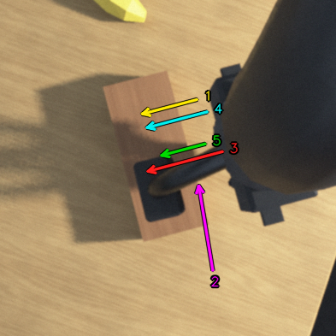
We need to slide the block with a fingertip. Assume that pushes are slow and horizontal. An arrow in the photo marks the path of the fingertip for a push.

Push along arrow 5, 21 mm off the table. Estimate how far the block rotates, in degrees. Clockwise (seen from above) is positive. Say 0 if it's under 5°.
0
